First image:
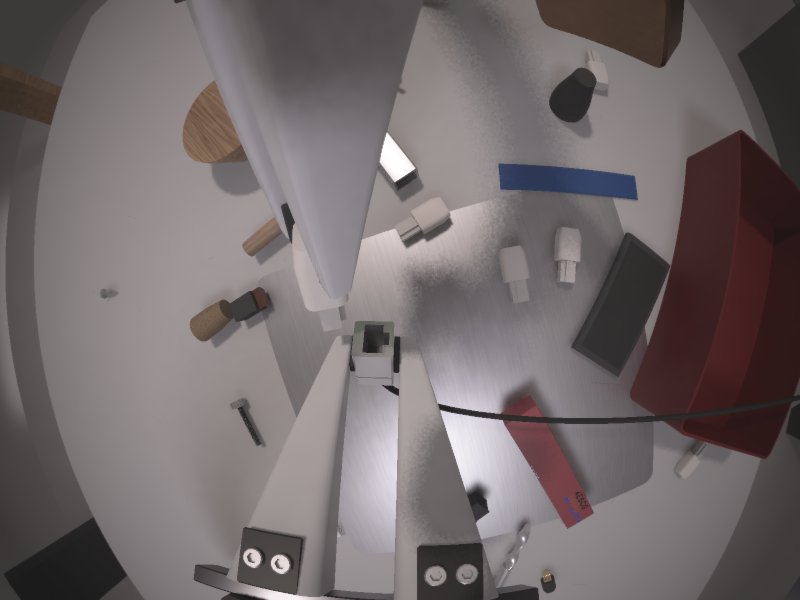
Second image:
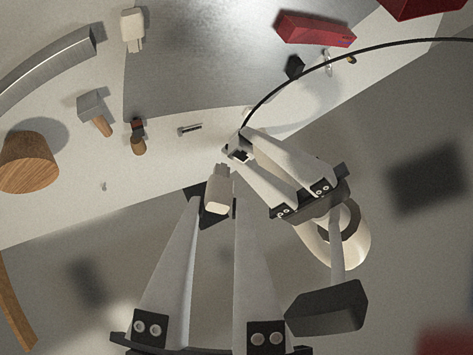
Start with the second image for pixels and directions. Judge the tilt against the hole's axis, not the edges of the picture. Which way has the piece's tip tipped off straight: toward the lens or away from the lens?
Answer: Away from the lens, by 2°.

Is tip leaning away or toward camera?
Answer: away

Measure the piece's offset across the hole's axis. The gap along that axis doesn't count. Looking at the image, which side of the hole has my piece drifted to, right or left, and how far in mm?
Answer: Left, 14 mm

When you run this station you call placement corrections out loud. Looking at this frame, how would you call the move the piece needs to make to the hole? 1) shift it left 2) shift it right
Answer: 2

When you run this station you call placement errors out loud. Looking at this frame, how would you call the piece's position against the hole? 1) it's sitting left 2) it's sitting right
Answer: 1

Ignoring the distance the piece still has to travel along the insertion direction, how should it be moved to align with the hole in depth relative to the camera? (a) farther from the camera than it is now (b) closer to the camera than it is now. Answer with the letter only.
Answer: b

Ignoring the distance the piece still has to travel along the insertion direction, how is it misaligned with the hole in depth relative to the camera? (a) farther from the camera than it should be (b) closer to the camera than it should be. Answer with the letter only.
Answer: a

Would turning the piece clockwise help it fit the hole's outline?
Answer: Yes.

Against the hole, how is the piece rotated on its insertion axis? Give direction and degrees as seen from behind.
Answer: Anticlockwise 17°

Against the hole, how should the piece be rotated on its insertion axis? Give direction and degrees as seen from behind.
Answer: Clockwise 17°
